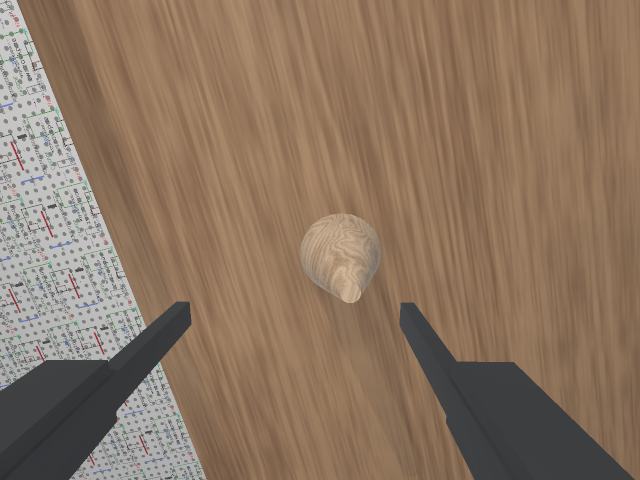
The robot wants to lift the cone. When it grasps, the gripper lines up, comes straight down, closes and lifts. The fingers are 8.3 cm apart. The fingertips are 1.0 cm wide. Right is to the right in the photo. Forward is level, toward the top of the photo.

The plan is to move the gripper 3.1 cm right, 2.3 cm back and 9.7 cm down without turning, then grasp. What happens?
It's held firmly, and lifts cleanly.
